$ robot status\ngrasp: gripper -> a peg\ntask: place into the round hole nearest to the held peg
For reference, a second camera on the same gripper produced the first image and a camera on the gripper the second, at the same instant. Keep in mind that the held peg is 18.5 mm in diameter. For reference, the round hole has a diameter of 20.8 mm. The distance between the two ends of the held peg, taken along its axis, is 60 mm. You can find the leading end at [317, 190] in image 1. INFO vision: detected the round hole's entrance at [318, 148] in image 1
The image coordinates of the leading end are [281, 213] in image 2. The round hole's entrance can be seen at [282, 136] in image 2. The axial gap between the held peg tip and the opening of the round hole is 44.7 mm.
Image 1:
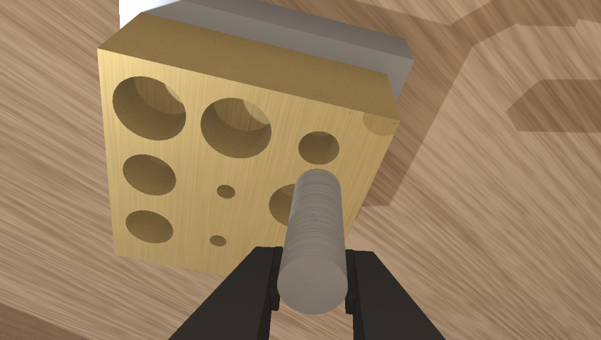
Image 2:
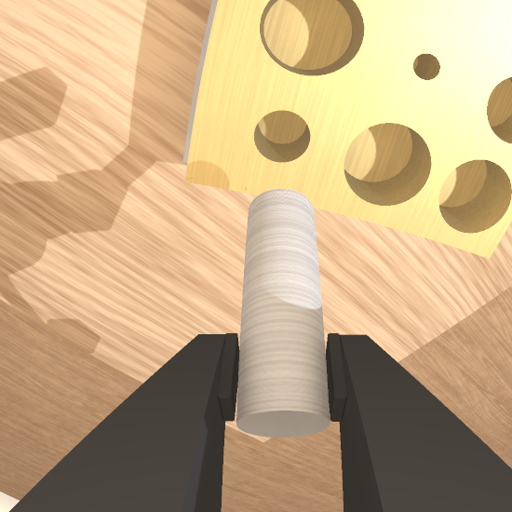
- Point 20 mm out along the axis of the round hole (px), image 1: [318, 173]
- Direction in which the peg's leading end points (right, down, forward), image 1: [0.06, -0.37, 0.93]
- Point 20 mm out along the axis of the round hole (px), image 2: [281, 152]
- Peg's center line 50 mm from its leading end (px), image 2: [282, 379]
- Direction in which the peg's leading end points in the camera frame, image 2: [-0.02, -0.86, 0.50]
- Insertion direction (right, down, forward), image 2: [-0.01, -0.69, 0.72]
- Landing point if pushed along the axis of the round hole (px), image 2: [282, 163]
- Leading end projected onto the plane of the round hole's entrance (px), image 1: [319, 130]

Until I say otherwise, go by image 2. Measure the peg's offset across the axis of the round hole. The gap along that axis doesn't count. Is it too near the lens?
No

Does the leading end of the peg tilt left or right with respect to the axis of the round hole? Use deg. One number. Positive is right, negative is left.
-1

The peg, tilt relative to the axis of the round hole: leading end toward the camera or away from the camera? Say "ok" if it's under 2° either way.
Toward

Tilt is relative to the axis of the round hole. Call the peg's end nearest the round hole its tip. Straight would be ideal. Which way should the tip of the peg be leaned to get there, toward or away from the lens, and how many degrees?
Away from the lens, 16°

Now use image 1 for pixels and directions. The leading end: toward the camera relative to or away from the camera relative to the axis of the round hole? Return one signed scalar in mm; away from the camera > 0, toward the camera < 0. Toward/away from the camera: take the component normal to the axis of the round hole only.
-11
